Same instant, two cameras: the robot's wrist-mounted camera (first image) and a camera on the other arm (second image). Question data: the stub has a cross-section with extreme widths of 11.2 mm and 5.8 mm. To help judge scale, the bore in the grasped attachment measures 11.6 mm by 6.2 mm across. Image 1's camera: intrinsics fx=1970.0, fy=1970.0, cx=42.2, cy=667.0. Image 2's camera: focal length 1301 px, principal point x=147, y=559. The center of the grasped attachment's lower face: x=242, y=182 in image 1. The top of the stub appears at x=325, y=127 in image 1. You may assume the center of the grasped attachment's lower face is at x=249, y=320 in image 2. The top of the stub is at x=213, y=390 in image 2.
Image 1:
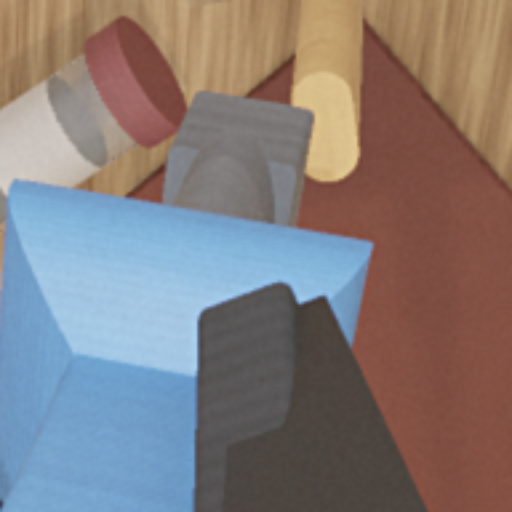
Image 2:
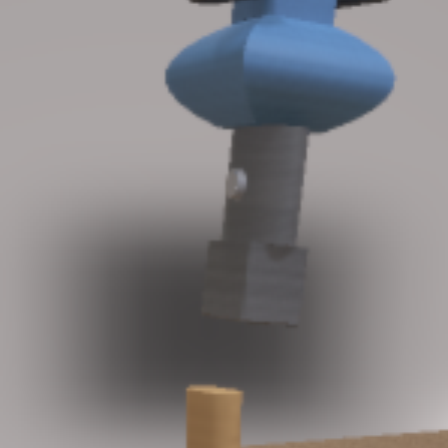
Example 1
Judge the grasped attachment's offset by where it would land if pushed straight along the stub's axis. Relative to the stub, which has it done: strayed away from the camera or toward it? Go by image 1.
away
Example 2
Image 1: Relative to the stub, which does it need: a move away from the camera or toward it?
toward
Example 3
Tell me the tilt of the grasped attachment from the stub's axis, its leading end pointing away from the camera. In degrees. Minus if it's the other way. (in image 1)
0
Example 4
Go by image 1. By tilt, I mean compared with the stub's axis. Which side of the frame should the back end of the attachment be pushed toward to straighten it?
Right
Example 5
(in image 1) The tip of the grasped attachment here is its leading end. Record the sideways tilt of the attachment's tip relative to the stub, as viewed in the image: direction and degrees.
Right, 5°
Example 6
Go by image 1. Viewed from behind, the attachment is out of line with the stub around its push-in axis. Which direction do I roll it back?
Counterclockwise
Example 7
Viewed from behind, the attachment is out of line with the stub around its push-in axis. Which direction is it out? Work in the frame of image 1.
Clockwise
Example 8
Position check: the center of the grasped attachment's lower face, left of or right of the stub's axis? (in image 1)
left
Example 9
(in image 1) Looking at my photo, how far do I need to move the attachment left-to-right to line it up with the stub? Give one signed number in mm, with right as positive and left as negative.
+7.2 mm
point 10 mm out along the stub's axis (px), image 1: x=322, y=171
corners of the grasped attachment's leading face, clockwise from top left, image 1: x=195, y=87, x=316, y=108, x=288, y=273, x=173, y=252
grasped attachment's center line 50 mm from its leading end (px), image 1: x=139, y=462
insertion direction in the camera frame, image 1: [0.14, -0.62, 0.77]
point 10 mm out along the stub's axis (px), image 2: x=214, y=331
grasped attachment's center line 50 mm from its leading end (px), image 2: x=282, y=12
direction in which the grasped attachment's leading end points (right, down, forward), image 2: [-0.09, 0.97, 0.22]
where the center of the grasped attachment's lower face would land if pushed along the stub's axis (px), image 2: x=247, y=387
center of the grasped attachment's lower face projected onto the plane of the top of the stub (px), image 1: x=249, y=132
